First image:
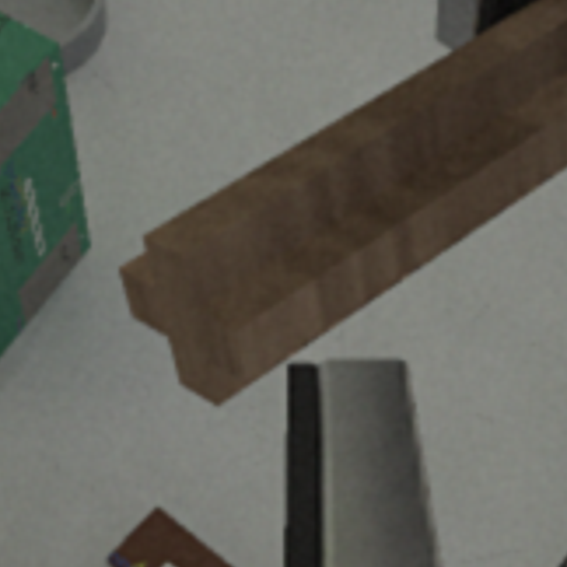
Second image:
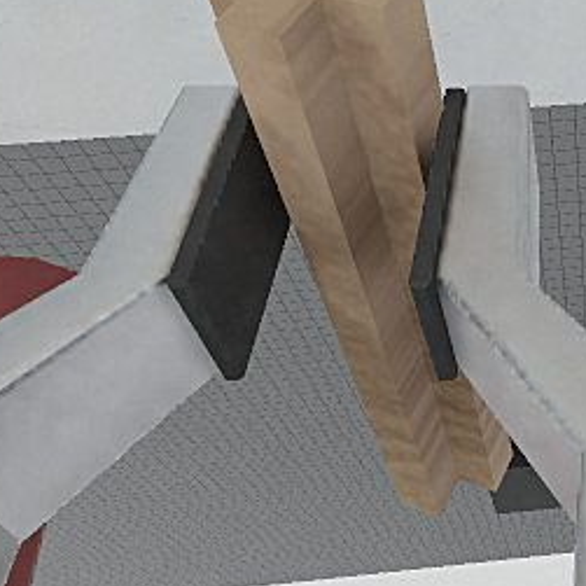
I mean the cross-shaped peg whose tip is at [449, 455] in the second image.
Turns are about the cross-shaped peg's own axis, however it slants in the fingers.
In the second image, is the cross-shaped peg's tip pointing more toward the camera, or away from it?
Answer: away
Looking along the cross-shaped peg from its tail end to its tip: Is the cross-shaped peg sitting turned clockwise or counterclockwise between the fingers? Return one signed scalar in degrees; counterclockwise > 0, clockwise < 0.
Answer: -19
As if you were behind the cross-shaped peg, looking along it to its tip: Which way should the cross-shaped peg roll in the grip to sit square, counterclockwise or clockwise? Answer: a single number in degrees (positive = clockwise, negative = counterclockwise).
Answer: -19
